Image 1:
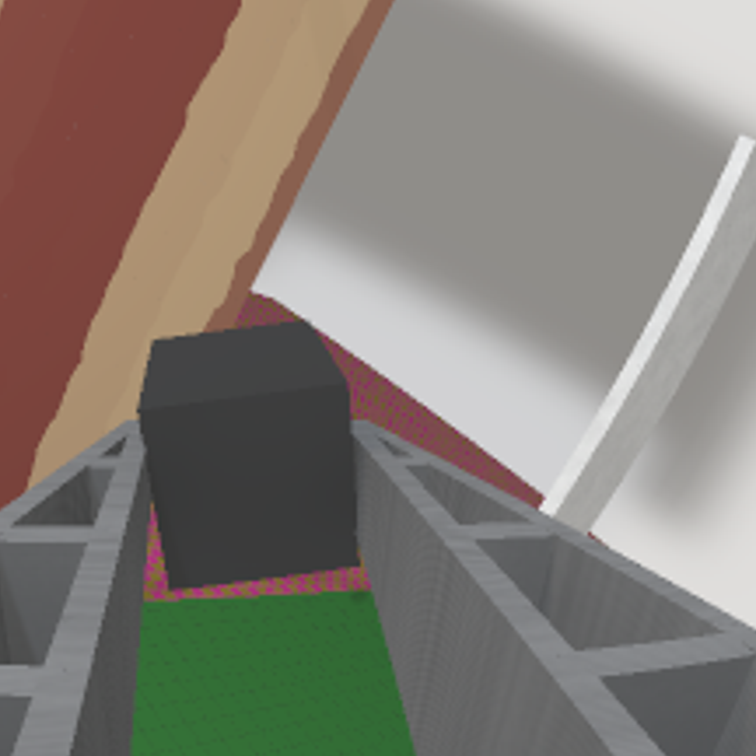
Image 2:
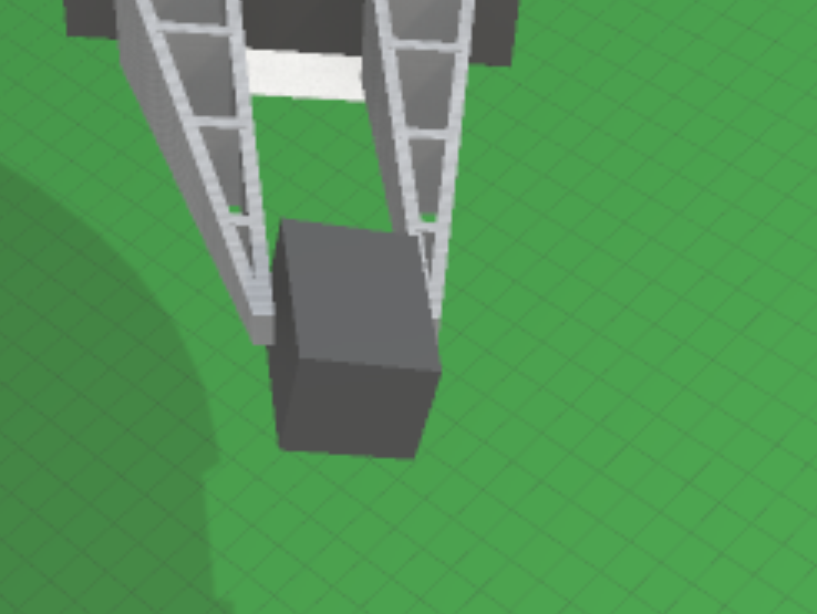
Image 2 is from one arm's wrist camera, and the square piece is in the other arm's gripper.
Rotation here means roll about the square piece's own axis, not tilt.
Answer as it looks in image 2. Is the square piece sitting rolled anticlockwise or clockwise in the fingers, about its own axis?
clockwise
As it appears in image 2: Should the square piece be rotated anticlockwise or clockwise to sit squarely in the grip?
anticlockwise
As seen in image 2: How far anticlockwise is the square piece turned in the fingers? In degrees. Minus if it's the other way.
-8
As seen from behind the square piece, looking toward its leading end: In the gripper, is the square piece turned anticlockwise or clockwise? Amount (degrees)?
8° anticlockwise
